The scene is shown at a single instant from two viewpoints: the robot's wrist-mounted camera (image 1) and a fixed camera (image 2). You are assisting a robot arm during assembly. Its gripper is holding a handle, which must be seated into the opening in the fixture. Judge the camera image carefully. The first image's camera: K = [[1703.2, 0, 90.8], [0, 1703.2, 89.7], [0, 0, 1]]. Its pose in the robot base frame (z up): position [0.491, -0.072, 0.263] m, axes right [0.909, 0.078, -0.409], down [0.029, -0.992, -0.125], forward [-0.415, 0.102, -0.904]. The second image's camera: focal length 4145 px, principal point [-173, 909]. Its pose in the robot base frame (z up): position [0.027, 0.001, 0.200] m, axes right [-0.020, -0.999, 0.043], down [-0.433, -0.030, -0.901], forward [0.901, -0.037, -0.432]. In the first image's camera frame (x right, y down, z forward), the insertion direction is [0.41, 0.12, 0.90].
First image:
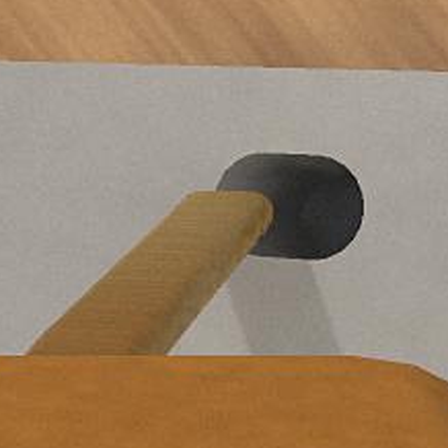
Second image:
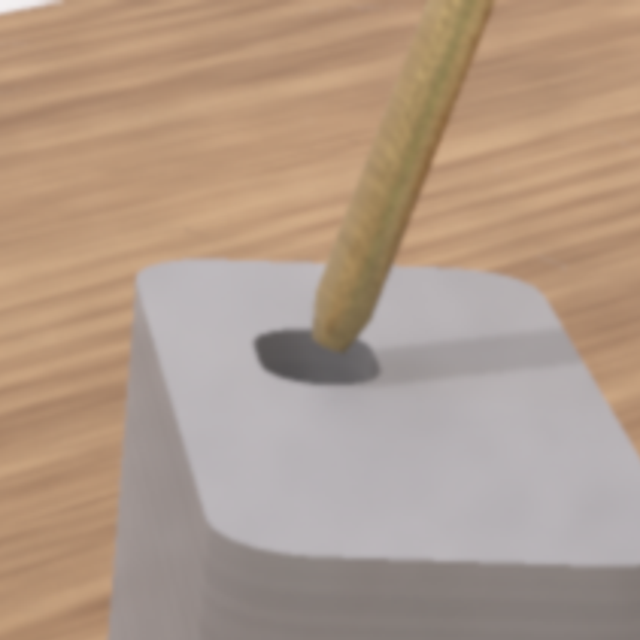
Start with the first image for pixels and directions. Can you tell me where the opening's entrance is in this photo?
[287, 205]

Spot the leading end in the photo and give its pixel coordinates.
[234, 203]

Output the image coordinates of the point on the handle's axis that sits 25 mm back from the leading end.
[182, 260]

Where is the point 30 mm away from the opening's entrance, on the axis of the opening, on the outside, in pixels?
[197, 187]

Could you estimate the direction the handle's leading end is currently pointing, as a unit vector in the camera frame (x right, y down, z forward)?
[0.30, -0.17, 0.94]

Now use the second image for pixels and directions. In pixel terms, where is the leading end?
[328, 344]

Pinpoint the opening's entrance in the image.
[316, 356]

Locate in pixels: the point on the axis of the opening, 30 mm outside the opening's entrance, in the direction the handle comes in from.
[345, 64]

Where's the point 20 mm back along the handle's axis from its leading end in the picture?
[402, 154]

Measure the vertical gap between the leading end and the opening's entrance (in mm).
3

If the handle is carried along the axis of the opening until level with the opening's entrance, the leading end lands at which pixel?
[325, 373]

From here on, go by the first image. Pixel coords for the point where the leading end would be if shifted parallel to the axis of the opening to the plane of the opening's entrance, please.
[243, 204]

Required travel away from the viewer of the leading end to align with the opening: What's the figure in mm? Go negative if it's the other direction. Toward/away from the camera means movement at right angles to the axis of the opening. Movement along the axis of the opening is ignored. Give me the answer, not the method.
-5

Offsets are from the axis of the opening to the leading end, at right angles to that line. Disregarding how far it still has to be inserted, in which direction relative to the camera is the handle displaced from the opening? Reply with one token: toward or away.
away

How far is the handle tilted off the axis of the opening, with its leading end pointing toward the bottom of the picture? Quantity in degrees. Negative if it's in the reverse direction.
-16

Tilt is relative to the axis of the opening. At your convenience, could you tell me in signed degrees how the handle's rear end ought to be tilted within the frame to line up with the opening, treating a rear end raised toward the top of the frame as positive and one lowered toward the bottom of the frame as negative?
+16°

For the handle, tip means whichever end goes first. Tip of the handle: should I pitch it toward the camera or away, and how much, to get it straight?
Toward, 10°

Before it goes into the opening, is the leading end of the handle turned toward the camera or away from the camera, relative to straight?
away
